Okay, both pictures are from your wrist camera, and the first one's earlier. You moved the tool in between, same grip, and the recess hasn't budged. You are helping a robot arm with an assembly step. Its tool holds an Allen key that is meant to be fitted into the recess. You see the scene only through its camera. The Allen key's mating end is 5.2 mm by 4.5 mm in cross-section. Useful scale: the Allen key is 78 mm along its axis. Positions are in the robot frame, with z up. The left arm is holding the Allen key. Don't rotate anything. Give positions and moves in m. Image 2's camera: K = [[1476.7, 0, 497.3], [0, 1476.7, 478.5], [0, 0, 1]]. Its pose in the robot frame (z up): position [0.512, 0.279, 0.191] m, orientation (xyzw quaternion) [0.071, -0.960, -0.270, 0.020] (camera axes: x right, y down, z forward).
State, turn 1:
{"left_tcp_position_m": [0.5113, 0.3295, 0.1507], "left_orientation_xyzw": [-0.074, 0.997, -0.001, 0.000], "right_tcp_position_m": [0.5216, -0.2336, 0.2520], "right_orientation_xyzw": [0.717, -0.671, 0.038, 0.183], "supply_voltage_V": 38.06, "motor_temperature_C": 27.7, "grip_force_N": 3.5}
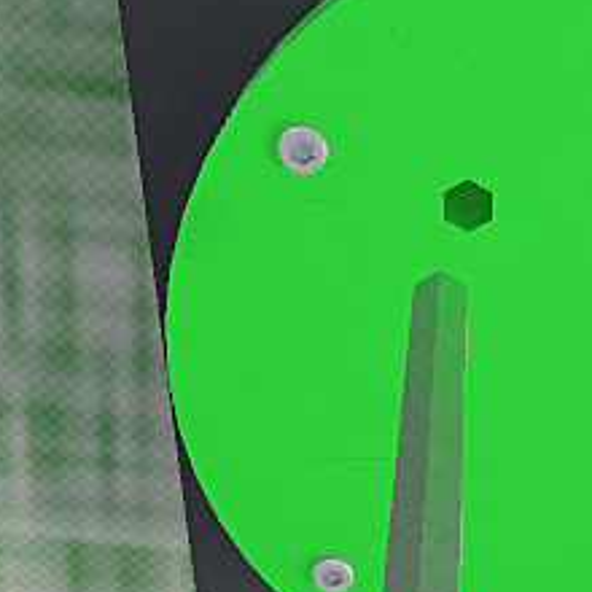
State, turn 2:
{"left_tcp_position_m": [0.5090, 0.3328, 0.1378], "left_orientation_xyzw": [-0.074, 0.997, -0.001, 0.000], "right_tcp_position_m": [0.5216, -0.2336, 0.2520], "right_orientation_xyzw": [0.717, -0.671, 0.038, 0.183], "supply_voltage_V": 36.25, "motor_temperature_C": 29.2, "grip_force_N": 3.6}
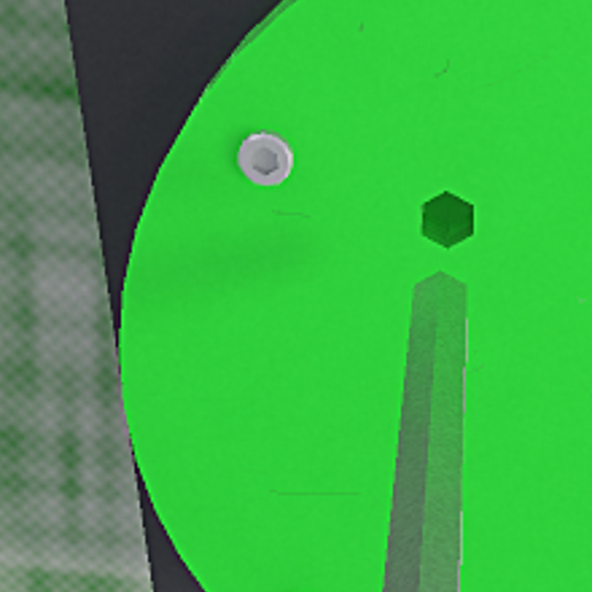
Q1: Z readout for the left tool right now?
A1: 0.1378 m
